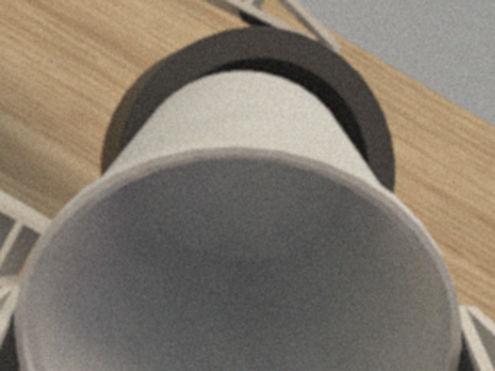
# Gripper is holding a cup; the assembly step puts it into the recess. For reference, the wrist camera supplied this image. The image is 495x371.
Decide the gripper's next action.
Tilt the cup's rear end 26.3 deg up in the image and 16.0 deg farther from the camera, pivoting on its leading end. Shift the cup 8.7 mm farther from the camera. Then slide it straight in.
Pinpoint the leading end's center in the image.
(242, 172)
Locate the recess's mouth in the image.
(263, 173)
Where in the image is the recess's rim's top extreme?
(272, 58)
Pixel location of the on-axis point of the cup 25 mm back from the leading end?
(239, 240)
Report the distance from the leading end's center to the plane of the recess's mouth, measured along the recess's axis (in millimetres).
13.3
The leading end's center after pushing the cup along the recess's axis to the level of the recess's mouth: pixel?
(222, 170)
